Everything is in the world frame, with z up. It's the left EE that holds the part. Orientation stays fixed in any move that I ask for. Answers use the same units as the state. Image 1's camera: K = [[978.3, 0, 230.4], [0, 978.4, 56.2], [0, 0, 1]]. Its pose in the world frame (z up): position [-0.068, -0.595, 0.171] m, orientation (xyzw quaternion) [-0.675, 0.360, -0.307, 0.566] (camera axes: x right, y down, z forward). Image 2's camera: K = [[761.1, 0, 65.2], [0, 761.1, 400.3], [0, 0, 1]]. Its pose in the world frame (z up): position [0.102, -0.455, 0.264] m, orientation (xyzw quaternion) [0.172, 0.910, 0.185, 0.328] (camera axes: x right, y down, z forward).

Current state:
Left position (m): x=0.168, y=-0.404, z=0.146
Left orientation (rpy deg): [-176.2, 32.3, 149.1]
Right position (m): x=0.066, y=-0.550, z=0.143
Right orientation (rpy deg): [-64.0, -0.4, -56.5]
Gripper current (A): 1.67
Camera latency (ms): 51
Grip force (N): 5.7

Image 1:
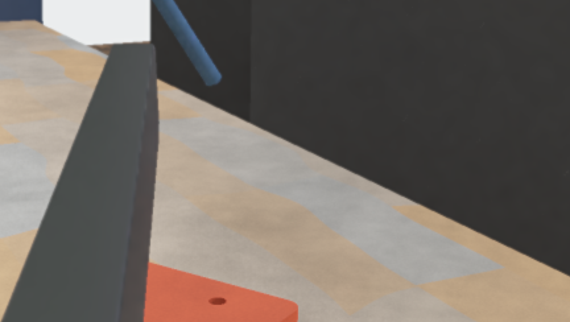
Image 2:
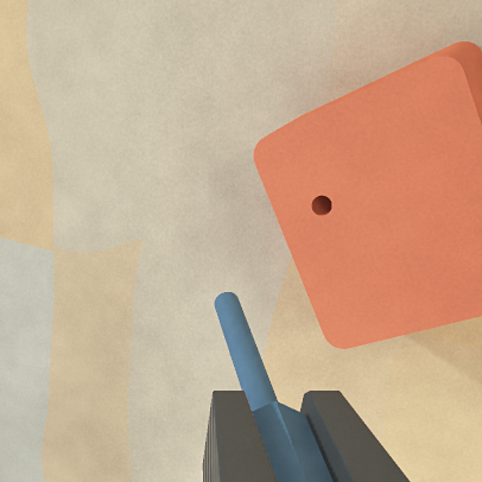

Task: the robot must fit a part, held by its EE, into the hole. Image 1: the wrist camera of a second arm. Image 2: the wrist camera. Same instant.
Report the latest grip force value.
5.7 N

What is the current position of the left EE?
x=0.168, y=-0.404, z=0.146

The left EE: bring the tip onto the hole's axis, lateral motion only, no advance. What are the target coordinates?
x=0.167, y=-0.406, z=0.146

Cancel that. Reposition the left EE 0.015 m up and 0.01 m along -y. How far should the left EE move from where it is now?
x=0.000, y=-0.010, z=0.015
